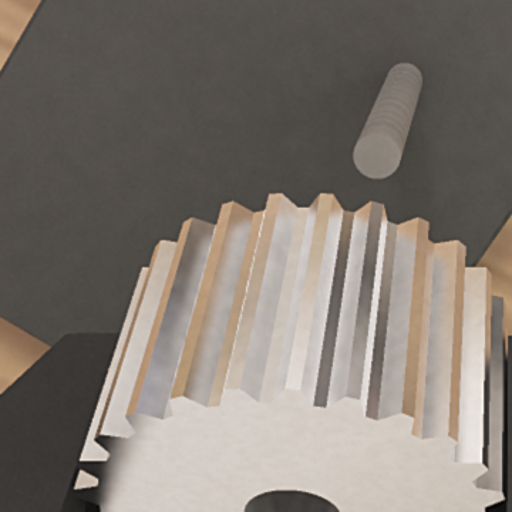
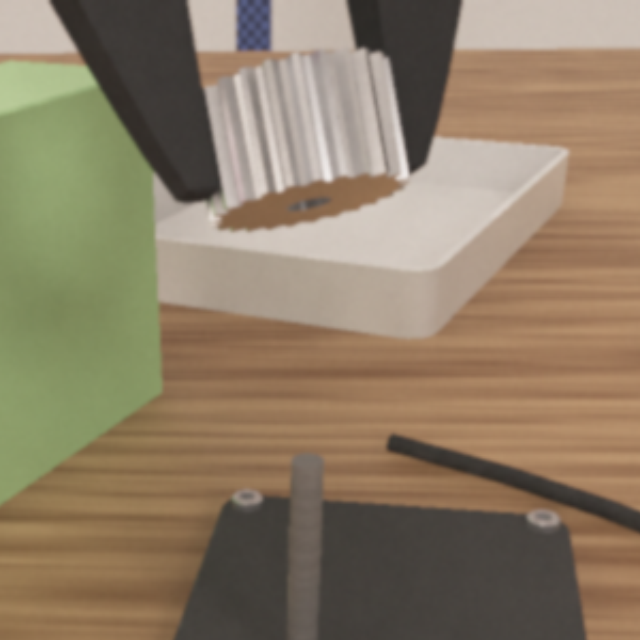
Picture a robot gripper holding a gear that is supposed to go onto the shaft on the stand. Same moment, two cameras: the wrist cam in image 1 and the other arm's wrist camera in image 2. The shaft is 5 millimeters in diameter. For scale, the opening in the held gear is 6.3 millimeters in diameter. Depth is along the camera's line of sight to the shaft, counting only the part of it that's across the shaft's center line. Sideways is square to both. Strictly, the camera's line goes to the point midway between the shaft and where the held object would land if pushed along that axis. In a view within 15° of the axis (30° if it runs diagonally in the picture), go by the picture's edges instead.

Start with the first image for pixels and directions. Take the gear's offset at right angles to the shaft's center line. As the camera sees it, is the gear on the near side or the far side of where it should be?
the far side
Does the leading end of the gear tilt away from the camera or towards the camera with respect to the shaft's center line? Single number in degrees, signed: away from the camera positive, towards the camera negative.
-27
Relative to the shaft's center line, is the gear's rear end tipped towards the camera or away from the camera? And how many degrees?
Away, 27°
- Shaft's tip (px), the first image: [376, 156]
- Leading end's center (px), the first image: [323, 323]
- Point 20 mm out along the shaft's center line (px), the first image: [354, 216]
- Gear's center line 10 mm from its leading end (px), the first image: [304, 440]
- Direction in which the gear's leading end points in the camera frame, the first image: [0.02, -0.64, 0.77]
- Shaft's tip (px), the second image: [307, 460]
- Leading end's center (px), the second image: [308, 204]
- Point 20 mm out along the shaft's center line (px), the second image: [311, 334]
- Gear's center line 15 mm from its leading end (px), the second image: [289, 92]
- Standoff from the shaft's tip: 37.7 mm
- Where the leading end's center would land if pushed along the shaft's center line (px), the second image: [302, 453]
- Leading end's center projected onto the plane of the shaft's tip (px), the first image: [374, 178]
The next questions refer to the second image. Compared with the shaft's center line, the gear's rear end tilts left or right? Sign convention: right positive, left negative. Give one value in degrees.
-12
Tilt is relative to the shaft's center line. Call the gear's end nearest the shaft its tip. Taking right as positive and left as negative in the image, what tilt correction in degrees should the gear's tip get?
-12°
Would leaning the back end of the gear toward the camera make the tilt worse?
No
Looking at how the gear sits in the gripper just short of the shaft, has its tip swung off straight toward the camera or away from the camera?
Its tip has swung 25° toward the camera.
